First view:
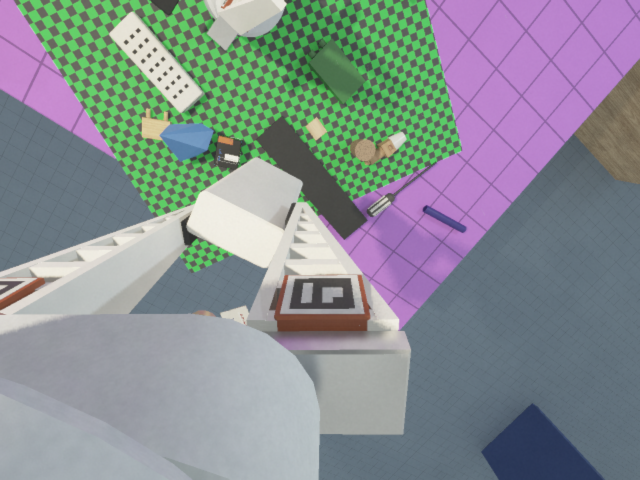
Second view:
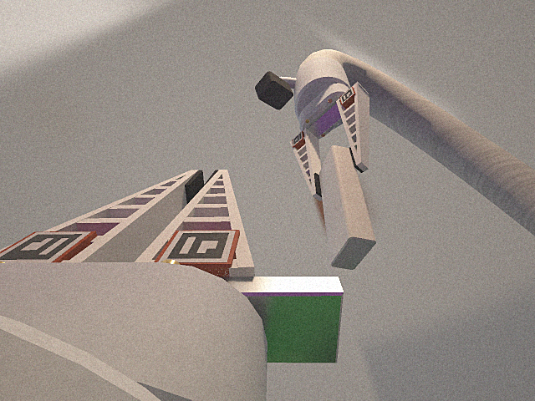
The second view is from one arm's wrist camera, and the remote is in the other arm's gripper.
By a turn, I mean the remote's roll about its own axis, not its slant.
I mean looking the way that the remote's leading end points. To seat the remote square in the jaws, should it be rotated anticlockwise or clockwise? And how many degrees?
Anticlockwise, 29°
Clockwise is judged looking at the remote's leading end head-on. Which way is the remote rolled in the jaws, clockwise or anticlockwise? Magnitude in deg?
Anticlockwise, 29°
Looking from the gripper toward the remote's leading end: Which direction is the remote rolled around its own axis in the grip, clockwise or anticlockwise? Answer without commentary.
Clockwise
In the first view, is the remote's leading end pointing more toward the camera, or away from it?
Away
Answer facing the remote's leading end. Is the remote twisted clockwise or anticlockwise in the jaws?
Anticlockwise
